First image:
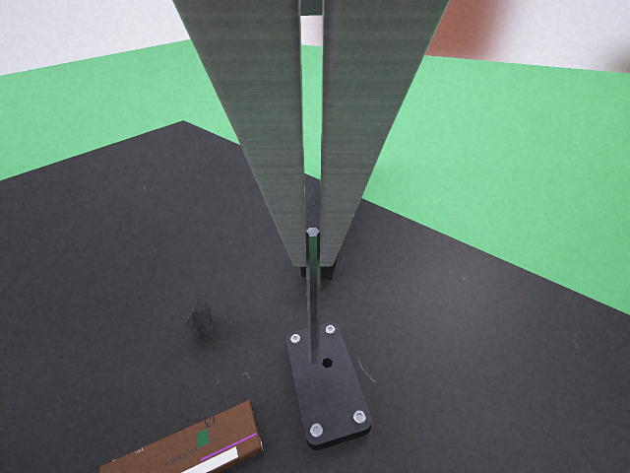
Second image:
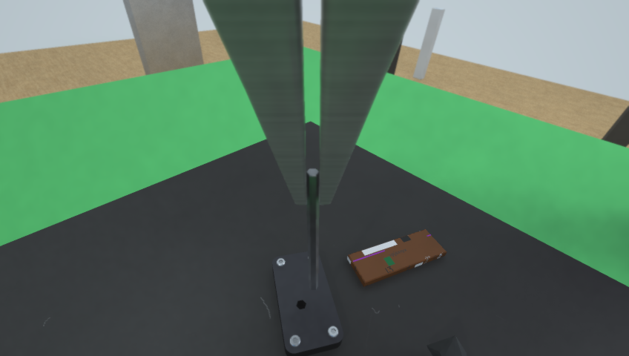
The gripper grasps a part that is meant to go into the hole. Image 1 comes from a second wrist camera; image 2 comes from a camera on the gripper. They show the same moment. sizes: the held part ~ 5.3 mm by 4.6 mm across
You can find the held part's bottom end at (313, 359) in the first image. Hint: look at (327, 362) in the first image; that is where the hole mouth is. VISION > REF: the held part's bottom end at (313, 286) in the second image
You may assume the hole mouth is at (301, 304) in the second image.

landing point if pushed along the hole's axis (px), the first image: (315, 371)

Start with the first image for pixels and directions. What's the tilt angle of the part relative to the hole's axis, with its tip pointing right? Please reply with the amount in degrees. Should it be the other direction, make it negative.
-4

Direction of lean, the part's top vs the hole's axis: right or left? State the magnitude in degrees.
4° right
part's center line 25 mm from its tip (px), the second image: (313, 260)
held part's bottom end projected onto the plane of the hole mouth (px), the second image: (312, 297)

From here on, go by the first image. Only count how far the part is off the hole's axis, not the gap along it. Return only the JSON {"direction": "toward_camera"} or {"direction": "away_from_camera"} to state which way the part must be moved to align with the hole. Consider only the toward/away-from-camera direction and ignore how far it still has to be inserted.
{"direction": "away_from_camera"}

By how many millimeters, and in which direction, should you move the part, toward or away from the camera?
4 mm away from the camera
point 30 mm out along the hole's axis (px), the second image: (303, 275)
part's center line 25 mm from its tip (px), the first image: (313, 330)
